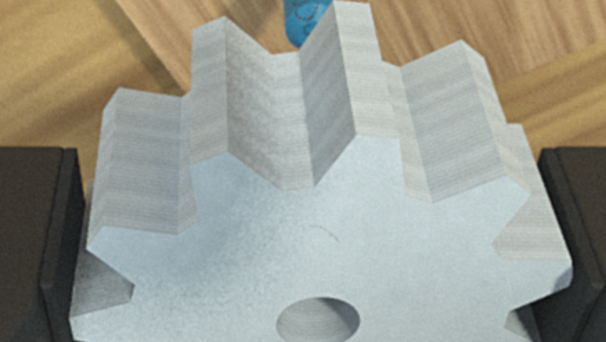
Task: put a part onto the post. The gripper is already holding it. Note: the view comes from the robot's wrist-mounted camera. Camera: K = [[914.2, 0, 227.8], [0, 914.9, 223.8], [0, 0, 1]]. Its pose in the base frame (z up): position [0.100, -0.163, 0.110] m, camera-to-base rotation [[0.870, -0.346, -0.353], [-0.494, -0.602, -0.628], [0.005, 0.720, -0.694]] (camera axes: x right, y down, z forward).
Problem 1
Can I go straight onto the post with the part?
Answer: No. Move the part 2.5 mm right and 1.4 mm towards the camera. Then guide it straight on.

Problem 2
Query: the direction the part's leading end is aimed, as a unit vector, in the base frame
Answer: [-0.01, 0.01, -1.00]

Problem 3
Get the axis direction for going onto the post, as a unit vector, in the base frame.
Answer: [0.00, 0.00, -1.00]

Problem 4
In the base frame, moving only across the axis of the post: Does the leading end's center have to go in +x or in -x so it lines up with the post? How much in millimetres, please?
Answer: +x, 2.8 mm
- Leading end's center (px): x=303, y=186
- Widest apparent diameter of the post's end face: 32 px
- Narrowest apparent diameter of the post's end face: 27 px
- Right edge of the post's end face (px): x=330, y=32
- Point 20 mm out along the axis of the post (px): x=329, y=165
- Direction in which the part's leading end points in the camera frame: [-0.02, -0.72, 0.69]
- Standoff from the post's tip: 20.9 mm
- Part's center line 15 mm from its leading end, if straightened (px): x=315, y=320
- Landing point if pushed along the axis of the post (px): x=291, y=49
